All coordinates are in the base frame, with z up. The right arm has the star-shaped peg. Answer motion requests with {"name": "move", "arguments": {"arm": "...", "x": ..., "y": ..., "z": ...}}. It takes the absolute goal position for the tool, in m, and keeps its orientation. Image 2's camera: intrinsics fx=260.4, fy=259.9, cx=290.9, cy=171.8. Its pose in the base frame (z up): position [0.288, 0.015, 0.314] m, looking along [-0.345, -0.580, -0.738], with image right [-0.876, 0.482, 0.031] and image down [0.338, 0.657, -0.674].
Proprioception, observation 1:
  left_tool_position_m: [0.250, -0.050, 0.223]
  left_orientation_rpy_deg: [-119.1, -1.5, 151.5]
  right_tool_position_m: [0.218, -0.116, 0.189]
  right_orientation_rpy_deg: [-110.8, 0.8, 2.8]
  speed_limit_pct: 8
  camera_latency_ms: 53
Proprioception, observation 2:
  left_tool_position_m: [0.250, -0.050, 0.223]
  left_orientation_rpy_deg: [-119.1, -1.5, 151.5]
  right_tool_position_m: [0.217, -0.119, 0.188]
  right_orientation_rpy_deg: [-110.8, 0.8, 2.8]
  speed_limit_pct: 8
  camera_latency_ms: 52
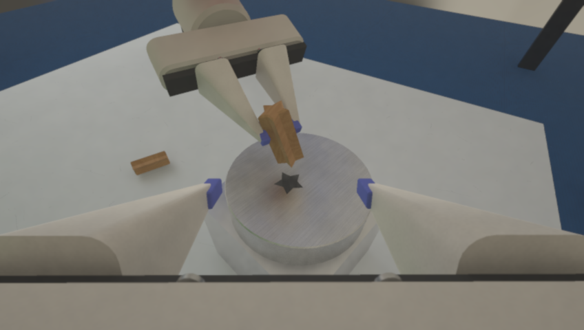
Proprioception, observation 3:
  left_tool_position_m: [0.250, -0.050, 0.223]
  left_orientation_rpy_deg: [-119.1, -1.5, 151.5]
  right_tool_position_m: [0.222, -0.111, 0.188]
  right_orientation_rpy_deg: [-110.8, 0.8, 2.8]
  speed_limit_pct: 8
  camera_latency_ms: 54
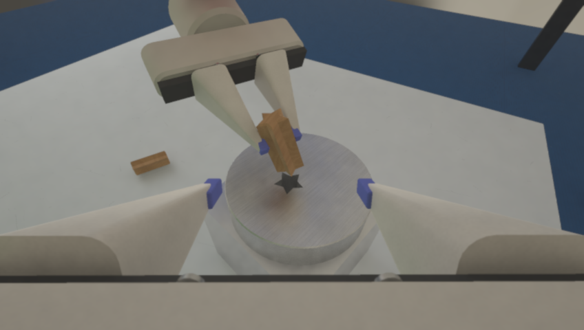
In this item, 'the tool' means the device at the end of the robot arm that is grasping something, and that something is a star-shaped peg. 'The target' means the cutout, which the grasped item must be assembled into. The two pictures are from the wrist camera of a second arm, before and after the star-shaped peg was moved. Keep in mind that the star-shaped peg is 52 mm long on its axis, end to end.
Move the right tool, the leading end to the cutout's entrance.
{"name": "move", "arguments": {"arm": "right", "x": 0.224, "y": -0.109, "z": 0.171}}
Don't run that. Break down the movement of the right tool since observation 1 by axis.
[0.004, 0.005, -0.001]
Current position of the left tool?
[0.250, -0.050, 0.223]
